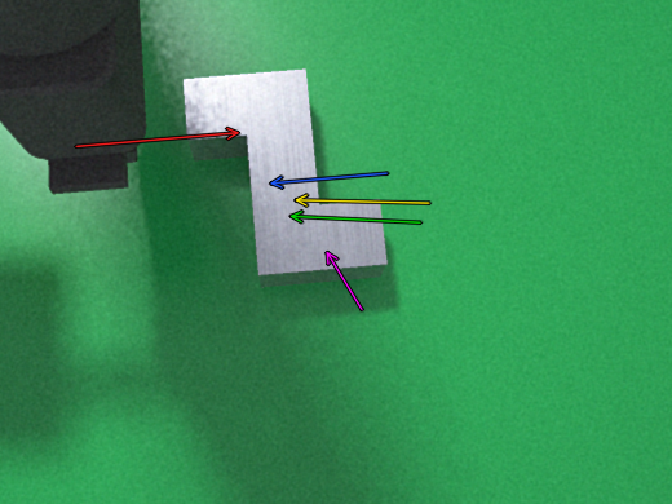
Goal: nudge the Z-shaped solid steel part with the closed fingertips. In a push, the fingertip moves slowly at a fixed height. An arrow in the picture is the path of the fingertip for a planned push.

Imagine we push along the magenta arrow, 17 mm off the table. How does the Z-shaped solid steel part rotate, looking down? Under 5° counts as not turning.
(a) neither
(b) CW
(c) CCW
a
